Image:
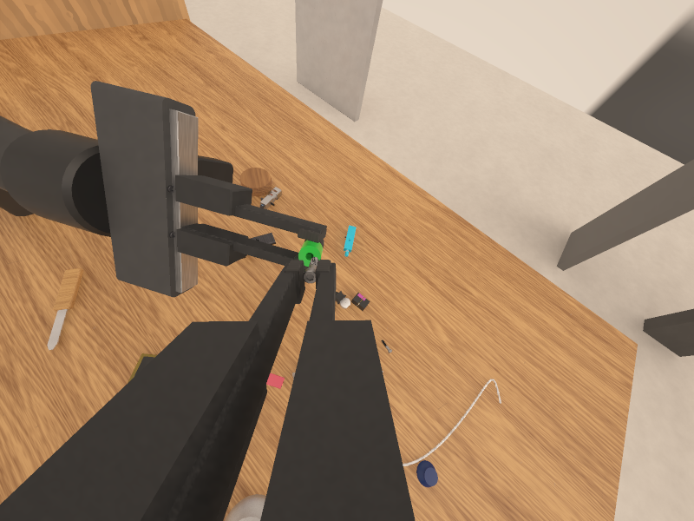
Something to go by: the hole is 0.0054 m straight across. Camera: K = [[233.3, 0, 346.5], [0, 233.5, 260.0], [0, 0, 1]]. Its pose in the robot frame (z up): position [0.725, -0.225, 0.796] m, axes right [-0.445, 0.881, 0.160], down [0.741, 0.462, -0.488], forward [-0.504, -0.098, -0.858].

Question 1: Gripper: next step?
Move the gripped item 4 mm to the left and 2 mm further from the camera. Then guide it straight in.
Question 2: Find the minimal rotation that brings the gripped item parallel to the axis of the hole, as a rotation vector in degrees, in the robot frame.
[0, 0, 0]
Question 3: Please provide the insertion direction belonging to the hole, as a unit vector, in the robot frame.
[-0.73, -0.28, -0.62]
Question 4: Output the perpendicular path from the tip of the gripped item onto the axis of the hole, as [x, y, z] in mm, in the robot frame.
[2.3, -3.5, -1.1]
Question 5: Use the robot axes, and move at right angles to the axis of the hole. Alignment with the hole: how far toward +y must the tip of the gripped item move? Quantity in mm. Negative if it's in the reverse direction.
-4
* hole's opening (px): (309, 256)
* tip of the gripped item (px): (314, 260)
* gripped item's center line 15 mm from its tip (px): (312, 270)
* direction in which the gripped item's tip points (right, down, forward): [-0.03, -0.37, 0.93]
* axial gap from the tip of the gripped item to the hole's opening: 9 mm
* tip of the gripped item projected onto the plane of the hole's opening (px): (316, 255)
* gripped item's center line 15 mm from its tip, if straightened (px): (312, 270)
